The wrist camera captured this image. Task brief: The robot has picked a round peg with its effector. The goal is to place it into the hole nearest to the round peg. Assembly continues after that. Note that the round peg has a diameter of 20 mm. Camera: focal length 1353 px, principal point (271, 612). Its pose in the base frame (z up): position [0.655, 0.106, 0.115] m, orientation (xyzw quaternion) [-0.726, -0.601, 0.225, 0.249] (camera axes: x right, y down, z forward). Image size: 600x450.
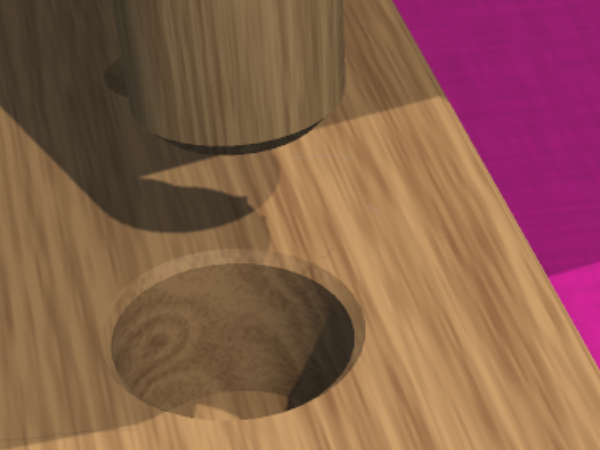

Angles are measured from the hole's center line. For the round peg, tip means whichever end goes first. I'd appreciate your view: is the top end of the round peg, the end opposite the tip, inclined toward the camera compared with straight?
No
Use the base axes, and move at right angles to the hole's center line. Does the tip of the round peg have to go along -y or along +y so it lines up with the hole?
-y
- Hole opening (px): (232, 329)
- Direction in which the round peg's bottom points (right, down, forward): [0.08, 0.67, 0.73]
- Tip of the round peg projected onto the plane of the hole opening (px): (245, 234)
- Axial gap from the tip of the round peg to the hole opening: 13.5 mm
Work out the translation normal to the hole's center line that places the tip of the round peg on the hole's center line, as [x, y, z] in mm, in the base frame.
[14.4, -3.7, 0.0]
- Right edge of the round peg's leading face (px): (324, 103)
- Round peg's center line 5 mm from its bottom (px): (233, 59)
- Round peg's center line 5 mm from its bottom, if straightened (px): (236, 60)
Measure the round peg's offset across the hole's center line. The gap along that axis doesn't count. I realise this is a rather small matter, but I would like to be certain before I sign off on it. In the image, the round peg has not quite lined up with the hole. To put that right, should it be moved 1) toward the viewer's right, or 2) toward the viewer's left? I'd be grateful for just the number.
2
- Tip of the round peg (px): (239, 111)
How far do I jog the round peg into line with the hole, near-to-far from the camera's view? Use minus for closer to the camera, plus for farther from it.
-14.7 mm
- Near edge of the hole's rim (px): (236, 412)
